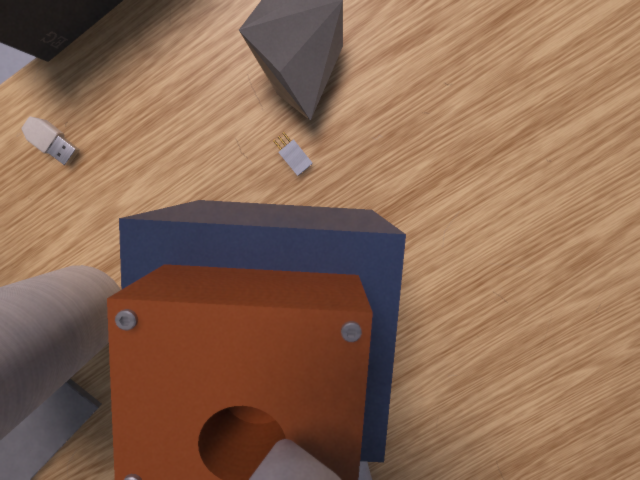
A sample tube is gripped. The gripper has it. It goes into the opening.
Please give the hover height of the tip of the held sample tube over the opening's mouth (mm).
12.2 mm
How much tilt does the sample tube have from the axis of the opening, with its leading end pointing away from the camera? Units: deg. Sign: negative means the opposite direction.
7
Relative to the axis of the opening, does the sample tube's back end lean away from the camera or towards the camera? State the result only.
towards
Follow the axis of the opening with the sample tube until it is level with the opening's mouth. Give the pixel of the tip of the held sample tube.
(288, 420)
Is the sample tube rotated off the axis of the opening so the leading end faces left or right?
left
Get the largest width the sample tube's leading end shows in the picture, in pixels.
25 px
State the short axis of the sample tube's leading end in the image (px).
22 px
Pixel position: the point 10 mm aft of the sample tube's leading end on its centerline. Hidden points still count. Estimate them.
(287, 477)
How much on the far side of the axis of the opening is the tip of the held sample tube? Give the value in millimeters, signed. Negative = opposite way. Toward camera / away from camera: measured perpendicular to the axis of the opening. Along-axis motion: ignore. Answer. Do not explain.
-10.9
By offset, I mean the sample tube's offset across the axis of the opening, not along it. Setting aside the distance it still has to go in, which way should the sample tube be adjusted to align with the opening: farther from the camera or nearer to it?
Farther
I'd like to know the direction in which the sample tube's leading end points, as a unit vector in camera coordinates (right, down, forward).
[-0.16, -0.08, 0.98]
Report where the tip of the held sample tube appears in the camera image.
(284, 450)
